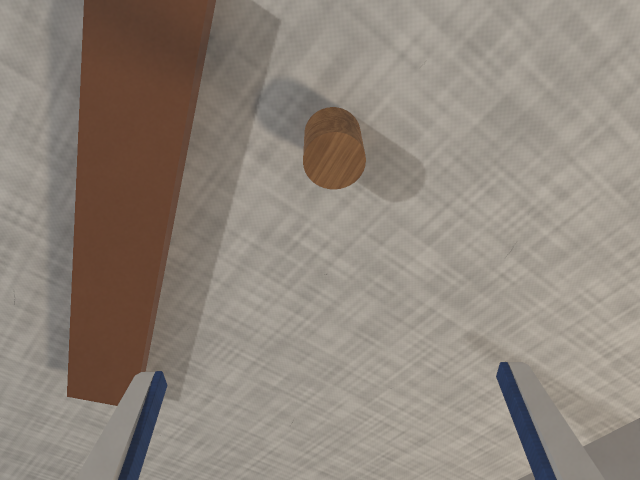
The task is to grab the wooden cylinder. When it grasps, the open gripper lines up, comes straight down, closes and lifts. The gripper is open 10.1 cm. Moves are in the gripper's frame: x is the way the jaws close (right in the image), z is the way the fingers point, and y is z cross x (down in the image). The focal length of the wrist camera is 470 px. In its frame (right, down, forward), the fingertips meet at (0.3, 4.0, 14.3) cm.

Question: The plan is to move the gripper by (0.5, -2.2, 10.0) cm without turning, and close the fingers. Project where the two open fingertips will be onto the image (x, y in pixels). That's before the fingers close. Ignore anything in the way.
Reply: (222, 165) and (446, 157)

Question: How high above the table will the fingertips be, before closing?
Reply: 2.6 cm

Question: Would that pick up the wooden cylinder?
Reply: Yes.
